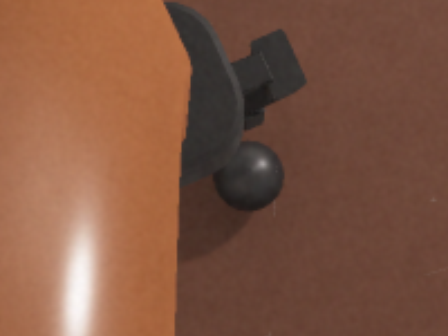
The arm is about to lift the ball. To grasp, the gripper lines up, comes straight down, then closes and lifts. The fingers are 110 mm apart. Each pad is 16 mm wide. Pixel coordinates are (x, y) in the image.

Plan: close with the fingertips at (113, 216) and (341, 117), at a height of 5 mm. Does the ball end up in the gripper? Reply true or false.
true
